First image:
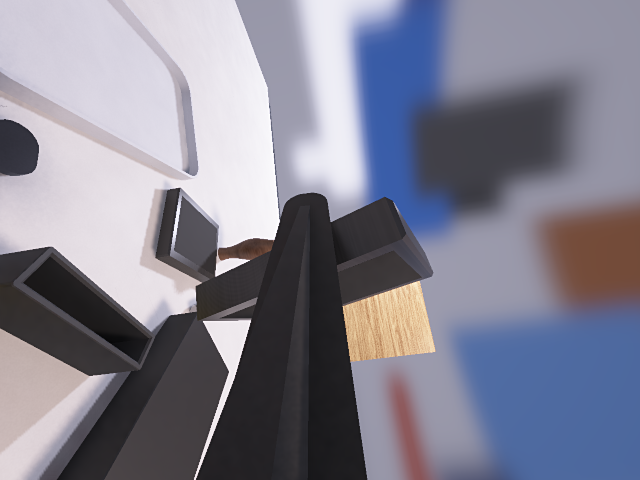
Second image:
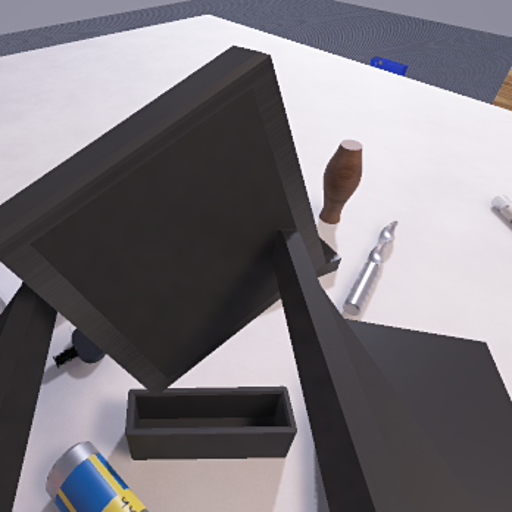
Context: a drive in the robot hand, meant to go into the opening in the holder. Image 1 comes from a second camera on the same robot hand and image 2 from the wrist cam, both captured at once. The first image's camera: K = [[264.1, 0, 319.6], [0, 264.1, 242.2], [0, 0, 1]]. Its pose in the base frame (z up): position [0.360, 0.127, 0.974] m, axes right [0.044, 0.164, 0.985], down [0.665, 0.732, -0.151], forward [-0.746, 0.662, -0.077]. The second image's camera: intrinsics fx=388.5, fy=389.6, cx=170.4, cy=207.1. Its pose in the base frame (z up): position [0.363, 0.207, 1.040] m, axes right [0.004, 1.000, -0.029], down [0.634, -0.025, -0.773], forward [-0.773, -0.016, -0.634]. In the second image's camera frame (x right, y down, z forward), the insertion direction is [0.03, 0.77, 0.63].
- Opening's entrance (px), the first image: x=101, y=316
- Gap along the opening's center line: 75.9 mm
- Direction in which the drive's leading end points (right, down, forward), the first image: [-0.85, 0.38, 0.36]
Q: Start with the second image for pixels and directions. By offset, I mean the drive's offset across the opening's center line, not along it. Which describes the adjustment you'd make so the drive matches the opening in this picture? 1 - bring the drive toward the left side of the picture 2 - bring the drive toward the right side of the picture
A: 1
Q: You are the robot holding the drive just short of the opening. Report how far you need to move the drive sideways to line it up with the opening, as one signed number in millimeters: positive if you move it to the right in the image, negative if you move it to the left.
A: -5.6 mm
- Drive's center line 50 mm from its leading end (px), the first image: x=355, y=270
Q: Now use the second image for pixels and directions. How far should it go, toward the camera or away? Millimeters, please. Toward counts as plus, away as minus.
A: -2.4 mm
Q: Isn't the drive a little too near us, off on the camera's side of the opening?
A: Yes
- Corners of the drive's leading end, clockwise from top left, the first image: x=196, y=291, x=294, y=301, x=297, y=318, x=197, y=318
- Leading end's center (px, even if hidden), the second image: x=233, y=316
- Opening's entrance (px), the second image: x=209, y=409
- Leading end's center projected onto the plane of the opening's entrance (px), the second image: x=221, y=417
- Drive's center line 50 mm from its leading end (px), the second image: x=171, y=214
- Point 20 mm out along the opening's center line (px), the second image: x=210, y=388
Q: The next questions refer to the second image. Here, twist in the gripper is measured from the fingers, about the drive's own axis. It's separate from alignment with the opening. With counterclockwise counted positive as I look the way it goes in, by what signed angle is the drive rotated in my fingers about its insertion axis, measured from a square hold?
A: 28°
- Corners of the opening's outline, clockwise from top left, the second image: x=134, y=395, x=281, y=392, x=288, y=425, x=132, y=427
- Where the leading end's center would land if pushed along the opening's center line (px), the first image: x=105, y=328
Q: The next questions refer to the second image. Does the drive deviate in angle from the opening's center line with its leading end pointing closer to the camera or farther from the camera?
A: Farther
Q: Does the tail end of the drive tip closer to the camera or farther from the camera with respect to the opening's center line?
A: Closer
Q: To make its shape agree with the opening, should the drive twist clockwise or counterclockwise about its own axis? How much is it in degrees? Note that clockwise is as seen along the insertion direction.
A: Clockwise, 27°
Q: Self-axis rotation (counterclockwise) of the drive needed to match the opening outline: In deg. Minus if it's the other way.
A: -27
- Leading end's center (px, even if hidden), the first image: x=257, y=307
